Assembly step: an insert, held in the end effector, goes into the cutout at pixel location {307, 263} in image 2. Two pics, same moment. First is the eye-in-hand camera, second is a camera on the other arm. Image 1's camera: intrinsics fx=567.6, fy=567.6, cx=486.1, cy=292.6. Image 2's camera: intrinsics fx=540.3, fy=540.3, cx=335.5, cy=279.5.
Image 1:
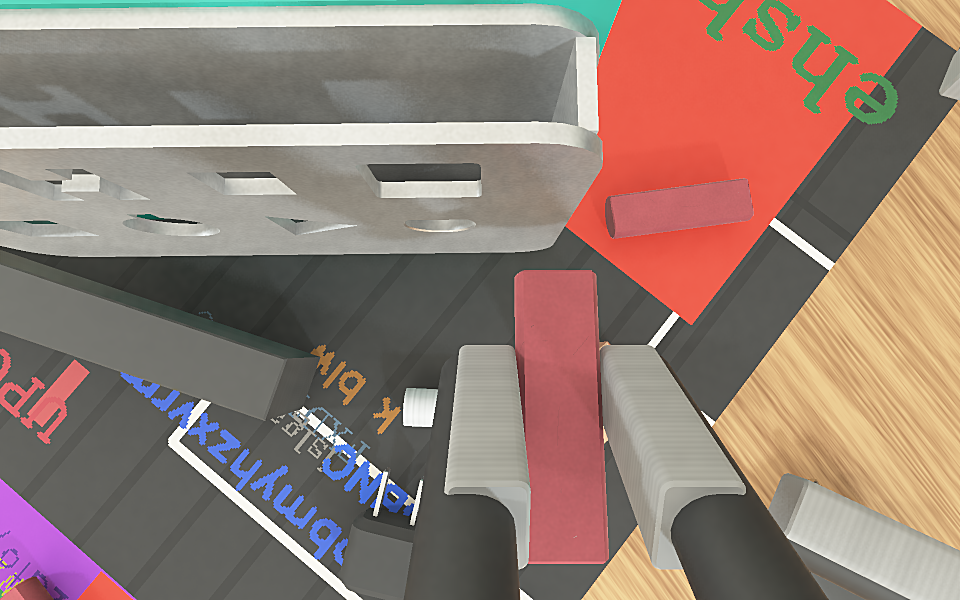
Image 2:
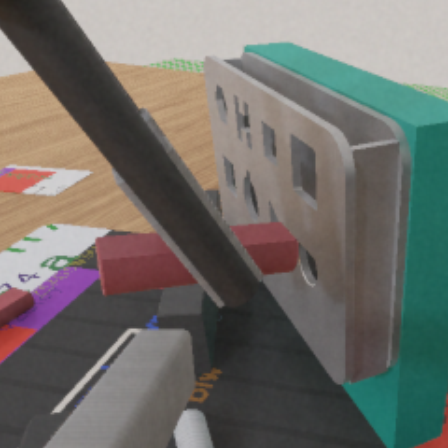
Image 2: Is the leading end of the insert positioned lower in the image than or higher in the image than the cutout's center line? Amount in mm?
7.0 mm higher

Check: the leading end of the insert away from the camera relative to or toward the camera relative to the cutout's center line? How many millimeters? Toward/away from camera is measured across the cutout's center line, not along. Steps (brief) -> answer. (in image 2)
Image 2: leading end at (288, 244), cutout at (307, 263)
Image 1: leading end at (554, 275), cutout at (439, 224)
Let g be the gap along the axis, d the offset away from image 2's camera, and s the offset downward in image 2
s ≈ -7.0 mm
In image 2 it looks 3.8 mm out along the axis: 0.94 g + 0.33 d + 0.01 s = 3.8
In image 1 it looks 21.8 mm across the axis (right is positive): -0.81 d + 0.59 s = 21.8
Solving: g = 15.4 mm, d = -32.0 mm
=> 32.0 mm toward

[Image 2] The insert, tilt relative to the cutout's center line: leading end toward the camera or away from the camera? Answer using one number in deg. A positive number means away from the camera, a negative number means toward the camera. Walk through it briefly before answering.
If it were straight, the insert would be seen about 72° from end-on
It's seen about 69° from end-on
Its rear end leans 72 - 69 = 3° toward the camera, so its leading end points away from the camera
=> 3

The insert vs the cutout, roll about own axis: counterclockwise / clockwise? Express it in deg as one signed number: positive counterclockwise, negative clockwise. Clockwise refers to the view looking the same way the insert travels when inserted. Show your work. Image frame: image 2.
Across its leading end, its midline runs from (287, 262) to (290, 226)
Matched to the cutout, that would run from (287, 262) to (290, 226)
So it's rolled about 0°
=> 0

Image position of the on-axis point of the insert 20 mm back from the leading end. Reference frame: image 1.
(557, 381)

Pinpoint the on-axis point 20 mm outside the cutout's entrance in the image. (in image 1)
(440, 310)

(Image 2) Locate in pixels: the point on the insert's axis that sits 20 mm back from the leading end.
(219, 251)

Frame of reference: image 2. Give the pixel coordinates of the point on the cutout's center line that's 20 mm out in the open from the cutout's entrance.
(252, 276)

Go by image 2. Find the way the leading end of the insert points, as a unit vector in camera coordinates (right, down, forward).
[0.90, -0.13, 0.43]

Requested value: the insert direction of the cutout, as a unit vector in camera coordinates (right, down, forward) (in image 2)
[0.90, -0.24, 0.37]

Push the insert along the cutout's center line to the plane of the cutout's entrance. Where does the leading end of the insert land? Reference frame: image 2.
(336, 233)

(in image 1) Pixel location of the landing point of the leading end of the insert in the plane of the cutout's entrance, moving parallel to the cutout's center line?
(553, 197)

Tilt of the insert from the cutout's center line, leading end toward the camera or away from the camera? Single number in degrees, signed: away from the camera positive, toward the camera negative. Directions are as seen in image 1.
7

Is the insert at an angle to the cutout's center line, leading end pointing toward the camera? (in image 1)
No
